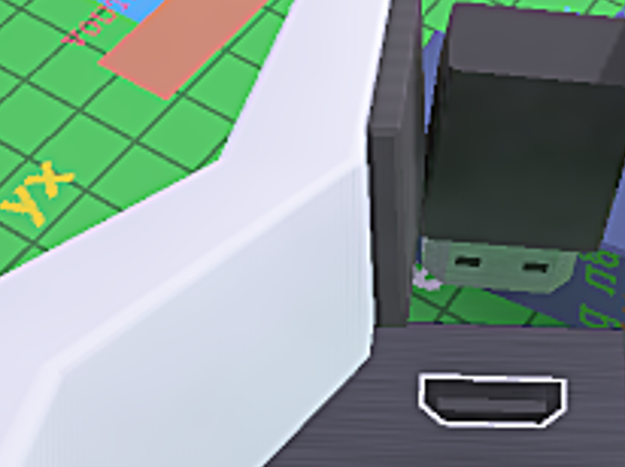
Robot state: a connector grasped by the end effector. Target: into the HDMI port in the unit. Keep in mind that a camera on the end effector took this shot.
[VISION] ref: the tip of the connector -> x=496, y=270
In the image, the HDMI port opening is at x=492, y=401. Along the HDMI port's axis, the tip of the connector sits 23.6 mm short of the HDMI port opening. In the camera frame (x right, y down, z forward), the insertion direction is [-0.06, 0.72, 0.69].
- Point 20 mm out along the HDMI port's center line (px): x=502, y=292
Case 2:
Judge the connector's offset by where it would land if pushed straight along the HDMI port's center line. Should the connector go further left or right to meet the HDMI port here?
right
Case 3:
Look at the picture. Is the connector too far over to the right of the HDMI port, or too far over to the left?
left
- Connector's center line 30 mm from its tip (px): x=543, y=58
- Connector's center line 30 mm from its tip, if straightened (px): x=513, y=56
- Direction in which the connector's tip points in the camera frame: [-0.14, 0.71, 0.69]
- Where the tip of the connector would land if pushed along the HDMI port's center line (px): x=485, y=401
